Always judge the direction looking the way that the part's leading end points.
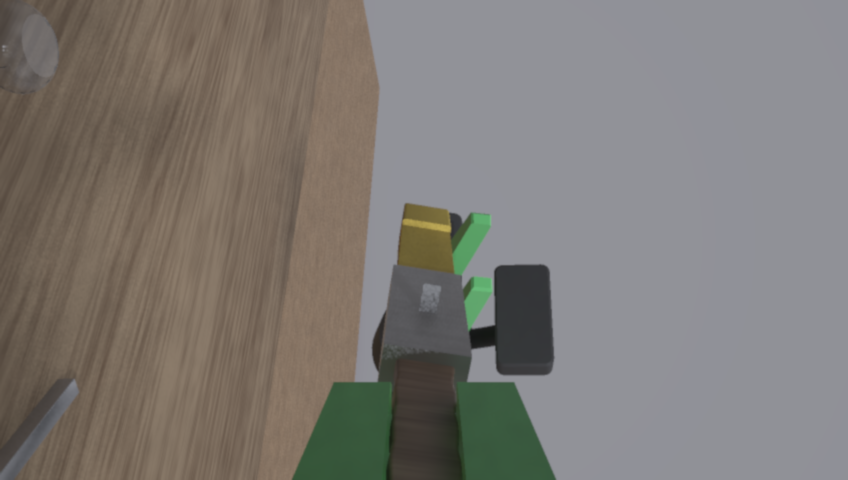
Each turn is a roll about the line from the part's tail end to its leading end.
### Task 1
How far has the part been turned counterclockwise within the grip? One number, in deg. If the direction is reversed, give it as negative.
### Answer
-9.5
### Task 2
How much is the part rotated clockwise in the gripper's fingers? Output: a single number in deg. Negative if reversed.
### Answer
9.5
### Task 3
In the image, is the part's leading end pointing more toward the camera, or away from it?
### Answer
Away
